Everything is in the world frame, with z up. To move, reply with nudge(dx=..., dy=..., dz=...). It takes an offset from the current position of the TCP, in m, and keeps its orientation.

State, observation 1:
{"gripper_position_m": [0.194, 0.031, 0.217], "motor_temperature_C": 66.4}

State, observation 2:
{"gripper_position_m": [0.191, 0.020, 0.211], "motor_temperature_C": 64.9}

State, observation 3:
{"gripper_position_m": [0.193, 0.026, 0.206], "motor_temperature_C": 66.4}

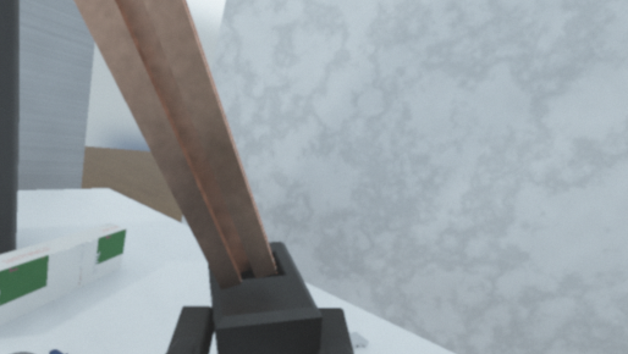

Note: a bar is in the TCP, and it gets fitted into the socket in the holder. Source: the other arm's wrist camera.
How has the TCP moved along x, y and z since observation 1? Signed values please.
[-0.001, -0.005, -0.011]
